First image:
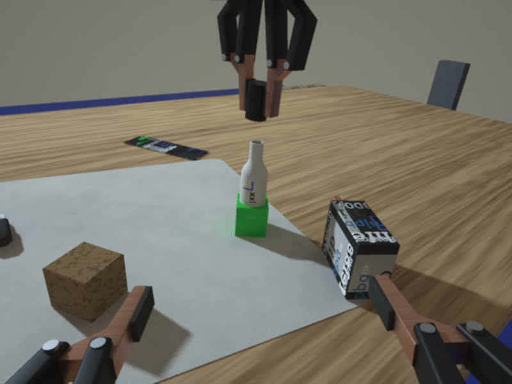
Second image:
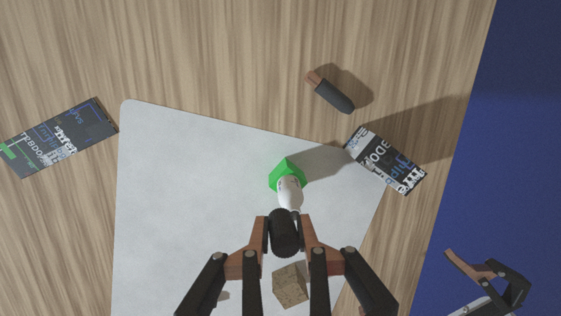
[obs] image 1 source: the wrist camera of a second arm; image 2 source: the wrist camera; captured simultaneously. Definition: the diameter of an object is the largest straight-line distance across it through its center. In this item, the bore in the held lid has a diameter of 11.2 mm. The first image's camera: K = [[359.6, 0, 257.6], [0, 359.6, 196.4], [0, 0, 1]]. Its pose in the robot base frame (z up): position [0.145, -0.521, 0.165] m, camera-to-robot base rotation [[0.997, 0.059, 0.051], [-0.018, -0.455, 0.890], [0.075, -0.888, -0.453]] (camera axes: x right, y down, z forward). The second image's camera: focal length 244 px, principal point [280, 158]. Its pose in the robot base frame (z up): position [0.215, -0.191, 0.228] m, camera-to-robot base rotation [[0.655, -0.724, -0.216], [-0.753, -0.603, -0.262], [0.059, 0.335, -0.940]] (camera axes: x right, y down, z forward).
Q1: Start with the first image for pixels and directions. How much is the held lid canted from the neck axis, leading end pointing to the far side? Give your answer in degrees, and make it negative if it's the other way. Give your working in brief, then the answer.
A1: If it were straight, the held lid would be seen about 75° from end-on
It's seen about 73° from end-on
Its tail end leans 75 - 73 = 2° to the near side, so its leading end points to the far side
So: 2
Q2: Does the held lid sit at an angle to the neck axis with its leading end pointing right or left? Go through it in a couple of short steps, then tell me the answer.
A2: Leading end at [255, 118]
20 mm back along its center line: [259, 91]
If it were straight, that would be at [257, 90]
The difference has a component of 1.3 px right
At about 1.39 px/mm, that's 1.3 / 1.39 = 0.9 mm
Its tail end leans asin(0.9 / 20) = 3° that way, so its leading end points left
So: left
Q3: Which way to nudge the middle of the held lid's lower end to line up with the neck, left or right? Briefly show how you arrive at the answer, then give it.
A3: Leading end at [255, 118], neck at [257, 142]
Gap along the axis ≈ 14.2 mm
Pushed straight on, it lands at [254, 136]
Its miss has a component of 3.1 px left
Scale that way ≈ 1.33 px/mm
Offset = 3.1 / 1.33 = 2.3 mm
So: right
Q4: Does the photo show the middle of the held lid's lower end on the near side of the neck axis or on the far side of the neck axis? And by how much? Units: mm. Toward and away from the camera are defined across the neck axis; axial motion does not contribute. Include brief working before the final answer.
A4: The first image: leading end at [255, 118], neck at [257, 142]
The second image: leading end at [280, 218], neck at [294, 215]
Let g be the gap along the axis, d the offset away from the first image's camera, and s the offset to the right in the first image
s ≈ -2.3 mm
In the first image it looks 17.6 mm out along the axis: 0.95 g + 0.31 d = 17.6
In the second image it looks 0.2 mm out along the axis: 0.55 g - 0.68 d - 0.49 s = 0.2
Solving: g = 14.3 mm, d = 12.9 mm
So: 12.9 mm to the far side
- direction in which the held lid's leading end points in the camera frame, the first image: [-0.12, 0.86, 0.49]
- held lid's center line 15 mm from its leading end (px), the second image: [283, 233]
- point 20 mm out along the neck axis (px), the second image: [298, 233]
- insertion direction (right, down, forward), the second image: [-0.06, -0.33, 0.94]
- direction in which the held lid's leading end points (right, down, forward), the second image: [-0.12, -0.33, 0.94]
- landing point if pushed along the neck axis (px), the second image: [278, 207]
